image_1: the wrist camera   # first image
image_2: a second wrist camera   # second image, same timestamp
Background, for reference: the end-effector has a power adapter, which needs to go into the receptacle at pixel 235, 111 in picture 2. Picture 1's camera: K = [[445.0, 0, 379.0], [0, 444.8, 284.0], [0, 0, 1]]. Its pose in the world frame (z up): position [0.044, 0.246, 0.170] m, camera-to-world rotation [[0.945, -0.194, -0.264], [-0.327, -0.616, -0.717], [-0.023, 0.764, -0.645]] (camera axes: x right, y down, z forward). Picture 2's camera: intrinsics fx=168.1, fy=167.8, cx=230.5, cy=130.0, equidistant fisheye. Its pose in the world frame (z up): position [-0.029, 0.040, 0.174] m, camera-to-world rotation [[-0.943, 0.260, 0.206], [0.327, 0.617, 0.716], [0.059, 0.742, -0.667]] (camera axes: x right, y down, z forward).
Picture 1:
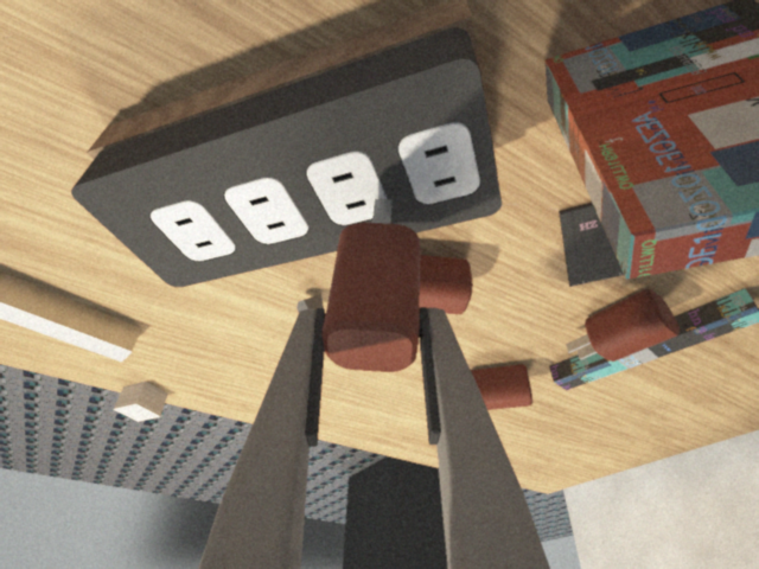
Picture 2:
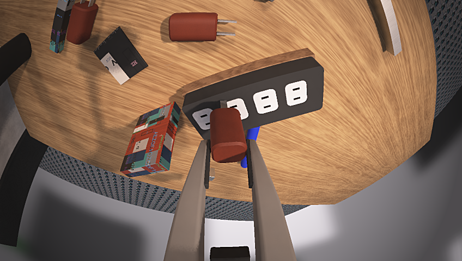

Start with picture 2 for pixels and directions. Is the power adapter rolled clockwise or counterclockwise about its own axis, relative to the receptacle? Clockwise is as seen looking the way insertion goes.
Clockwise
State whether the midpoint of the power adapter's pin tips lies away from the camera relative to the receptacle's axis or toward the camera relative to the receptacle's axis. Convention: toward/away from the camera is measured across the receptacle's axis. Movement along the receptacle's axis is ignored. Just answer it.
Toward
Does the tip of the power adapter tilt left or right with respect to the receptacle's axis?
Left
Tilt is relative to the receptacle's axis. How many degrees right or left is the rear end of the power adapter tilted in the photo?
2.8° right.
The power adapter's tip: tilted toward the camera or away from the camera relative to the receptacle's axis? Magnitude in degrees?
0.9° away
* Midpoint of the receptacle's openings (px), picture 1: (349, 191)
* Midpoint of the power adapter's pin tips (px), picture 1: (383, 213)
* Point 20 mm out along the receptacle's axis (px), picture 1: (345, 229)
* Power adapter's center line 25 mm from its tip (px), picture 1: (378, 263)
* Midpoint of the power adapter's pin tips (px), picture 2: (223, 105)
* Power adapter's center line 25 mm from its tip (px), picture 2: (225, 123)
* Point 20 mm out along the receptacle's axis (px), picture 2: (236, 124)
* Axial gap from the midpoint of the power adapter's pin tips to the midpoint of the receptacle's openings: 1 mm
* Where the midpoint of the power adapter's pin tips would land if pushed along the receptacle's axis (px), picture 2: (223, 105)
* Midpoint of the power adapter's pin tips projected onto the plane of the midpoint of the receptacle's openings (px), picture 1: (383, 211)
